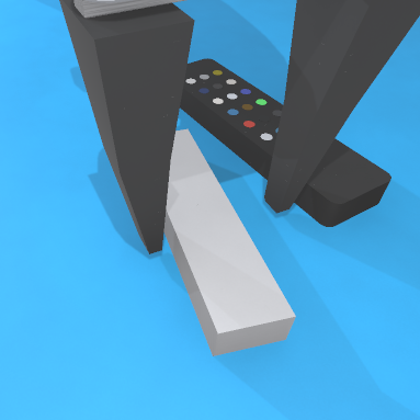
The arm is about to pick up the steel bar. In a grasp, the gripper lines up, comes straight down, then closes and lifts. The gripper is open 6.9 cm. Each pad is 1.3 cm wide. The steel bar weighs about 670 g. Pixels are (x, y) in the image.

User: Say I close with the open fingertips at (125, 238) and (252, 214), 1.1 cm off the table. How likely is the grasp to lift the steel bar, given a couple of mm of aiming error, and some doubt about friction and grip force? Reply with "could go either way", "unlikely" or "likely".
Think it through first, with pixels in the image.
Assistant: Way in: clear.
The fingers overlap it by 0.8 cm from their tips.
Width at the pads: 3.3 cm
Once gripped, the pads press on it head-on.
Weight: about 670 g
Center of mass: (197, 220), 0.4 cm horizontally from the middle of where it's gripped
The pads can hold that.
Answer: likely
